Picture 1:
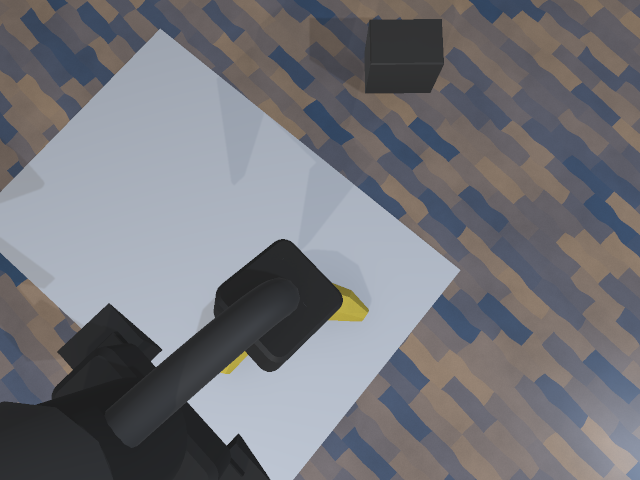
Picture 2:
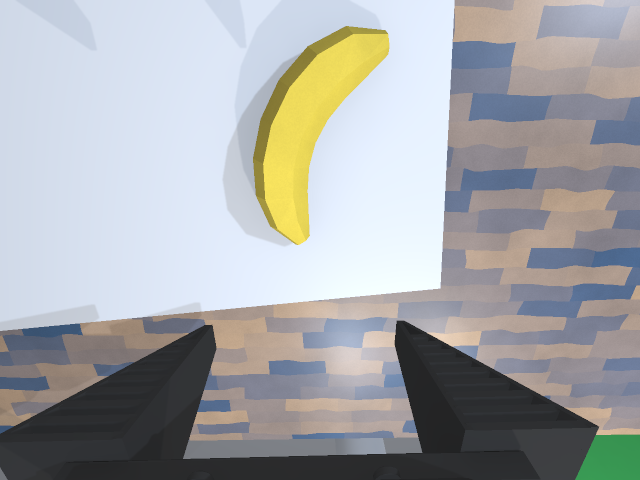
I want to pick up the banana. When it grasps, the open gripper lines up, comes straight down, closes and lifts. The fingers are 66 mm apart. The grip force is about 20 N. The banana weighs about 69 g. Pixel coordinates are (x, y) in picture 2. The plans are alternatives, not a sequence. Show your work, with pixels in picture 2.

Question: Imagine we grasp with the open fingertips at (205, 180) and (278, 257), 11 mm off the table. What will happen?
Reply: Way in: clear.
Between the pads: nothing. They close 5 mm to the side of it.
Answer: The fingers miss it, and close on air.

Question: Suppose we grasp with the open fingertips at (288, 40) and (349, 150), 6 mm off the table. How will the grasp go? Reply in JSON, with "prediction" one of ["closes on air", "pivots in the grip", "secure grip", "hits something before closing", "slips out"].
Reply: Way in: clear.
The fingers overlap it by 23 mm from their tips.
Width at the pads: 36 mm
Once gripped, the pads press on it head-on.
Weight: about 69 g
Center of mass: (301, 136), 24 mm horizontally from the middle of where it's gripped
The pads can hold that.
Answer: {"prediction": "secure grip"}

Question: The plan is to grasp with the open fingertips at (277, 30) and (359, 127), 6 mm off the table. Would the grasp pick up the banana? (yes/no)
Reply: Way in: clear.
The fingers overlap it by 22 mm from their tips.
Width at the pads: 31 mm
Once gripped, the pads press on it head-on.
Weight: about 69 g
Center of mass: (301, 136), 33 mm horizontally from the middle of where it's gripped
The pads can hold that.
Answer: yes
